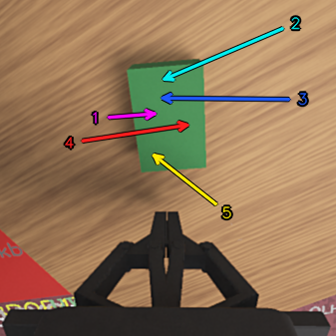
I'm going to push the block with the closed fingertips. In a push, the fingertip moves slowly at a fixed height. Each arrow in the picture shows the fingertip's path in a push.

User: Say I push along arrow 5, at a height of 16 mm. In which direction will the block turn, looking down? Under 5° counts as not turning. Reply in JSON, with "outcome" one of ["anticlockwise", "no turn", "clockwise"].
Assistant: {"outcome": "clockwise"}
